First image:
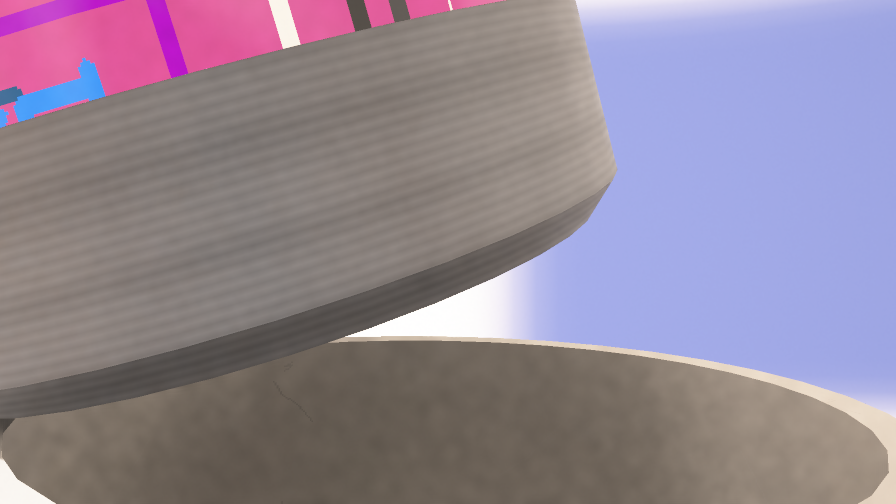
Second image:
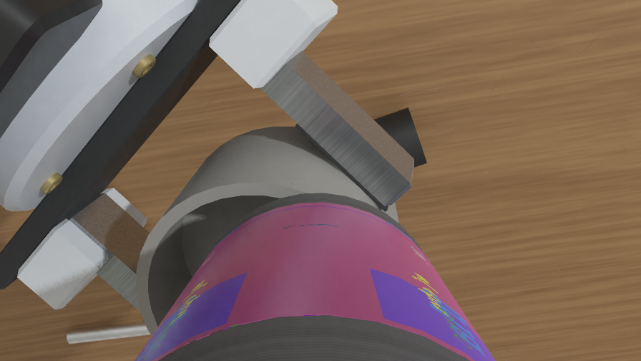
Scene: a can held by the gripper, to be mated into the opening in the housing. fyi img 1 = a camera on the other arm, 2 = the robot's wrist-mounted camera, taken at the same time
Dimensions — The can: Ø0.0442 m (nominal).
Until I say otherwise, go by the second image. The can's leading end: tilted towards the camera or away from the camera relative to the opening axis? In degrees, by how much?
17° away

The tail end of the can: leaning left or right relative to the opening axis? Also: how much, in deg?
3° right

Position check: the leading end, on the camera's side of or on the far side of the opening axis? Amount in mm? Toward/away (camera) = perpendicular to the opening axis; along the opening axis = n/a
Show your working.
The second image: leading end at (317, 310), opening at (263, 304)
The first image: leading end at (287, 285), opening at (445, 404)
Let g be the gap along the axis, d the offset away from the second image's camera, and s the offset to the right in the second image
s ≈ 10.0 mm
In the second image it looks -2.0 mm out along the axis: 0.59 g + 0.8 d - 0.05 s = -2.0
In the first image it looks 7.4 mm out along the axis: 0.97 g + 0.11 d + 0.2 s = 7.4
Solving: g = 6.3 mm, d = -6.5 mm
=> 6.5 mm to the camera's side
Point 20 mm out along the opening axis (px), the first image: (452, 61)
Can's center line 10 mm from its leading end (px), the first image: (240, 136)
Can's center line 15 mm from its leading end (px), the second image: (316, 341)
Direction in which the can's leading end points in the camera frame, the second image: [0.00, -0.13, 0.99]
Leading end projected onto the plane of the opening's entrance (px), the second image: (321, 291)
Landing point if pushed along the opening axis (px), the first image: (287, 381)

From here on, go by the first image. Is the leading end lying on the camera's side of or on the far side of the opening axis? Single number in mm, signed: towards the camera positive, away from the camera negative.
-6.8

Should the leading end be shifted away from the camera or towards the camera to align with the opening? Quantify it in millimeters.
6.8 mm towards
